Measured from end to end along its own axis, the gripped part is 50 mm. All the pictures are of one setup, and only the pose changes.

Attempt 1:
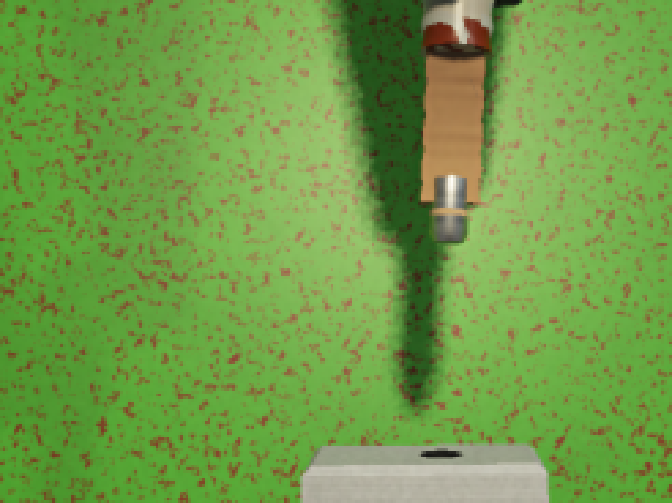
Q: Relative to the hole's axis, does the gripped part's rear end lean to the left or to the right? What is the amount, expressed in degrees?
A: right, 3 degrees

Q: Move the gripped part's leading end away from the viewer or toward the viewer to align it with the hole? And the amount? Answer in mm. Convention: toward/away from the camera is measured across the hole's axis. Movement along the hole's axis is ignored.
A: away, 3.1 mm
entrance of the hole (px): (440, 454)
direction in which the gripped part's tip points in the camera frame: [-0.04, 0.99, -0.11]

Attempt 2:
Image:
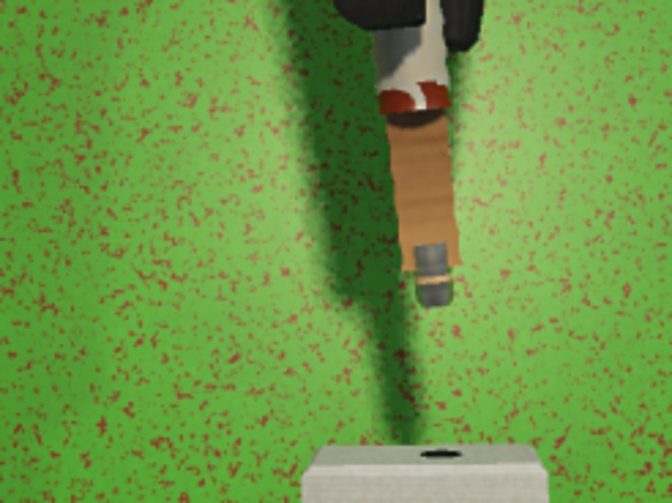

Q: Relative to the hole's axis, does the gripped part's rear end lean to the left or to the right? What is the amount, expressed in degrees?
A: left, 6 degrees

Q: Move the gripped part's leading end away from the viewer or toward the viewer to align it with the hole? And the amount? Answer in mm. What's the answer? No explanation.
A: away, 2.9 mm
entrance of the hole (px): (440, 454)
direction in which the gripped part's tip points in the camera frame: [0.11, 0.99, 0.10]

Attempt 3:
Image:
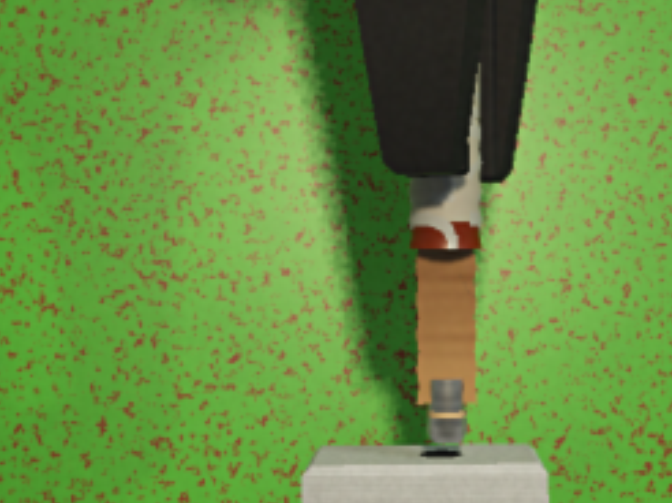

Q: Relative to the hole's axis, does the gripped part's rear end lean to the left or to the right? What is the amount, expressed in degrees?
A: 0 degrees

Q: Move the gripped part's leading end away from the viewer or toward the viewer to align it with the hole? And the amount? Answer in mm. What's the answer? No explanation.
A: away, 2.5 mm
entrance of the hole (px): (440, 454)
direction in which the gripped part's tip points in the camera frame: [0.01, 1.00, 0.01]

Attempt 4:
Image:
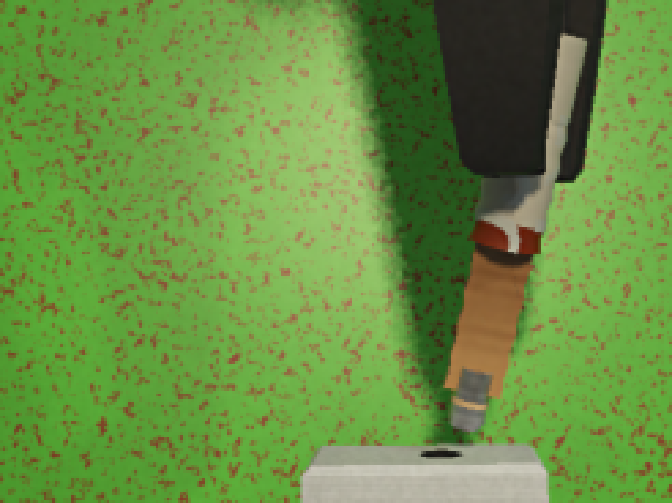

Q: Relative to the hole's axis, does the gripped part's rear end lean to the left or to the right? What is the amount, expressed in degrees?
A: right, 13 degrees

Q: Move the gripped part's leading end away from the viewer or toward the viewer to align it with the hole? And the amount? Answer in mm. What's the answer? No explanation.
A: toward, 1.5 mm
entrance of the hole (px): (440, 454)
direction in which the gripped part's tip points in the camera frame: [-0.20, 0.97, 0.16]

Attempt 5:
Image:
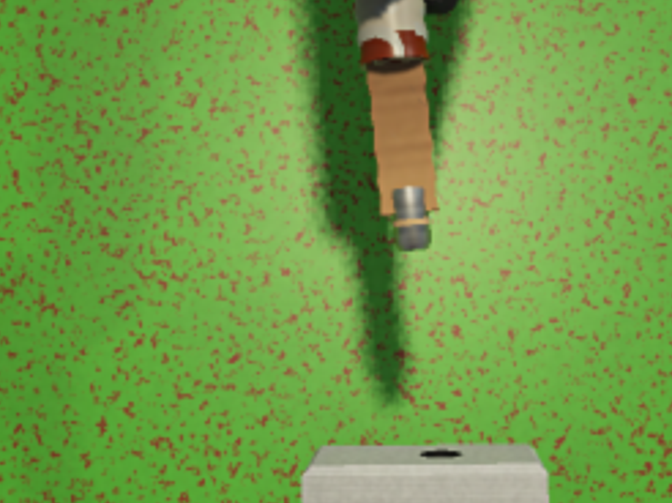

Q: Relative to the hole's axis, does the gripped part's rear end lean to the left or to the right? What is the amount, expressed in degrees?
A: left, 5 degrees

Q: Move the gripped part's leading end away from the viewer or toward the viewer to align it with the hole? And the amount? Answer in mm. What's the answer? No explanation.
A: toward, 0.8 mm
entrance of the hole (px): (440, 454)
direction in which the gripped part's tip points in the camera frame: [0.10, 0.99, -0.03]
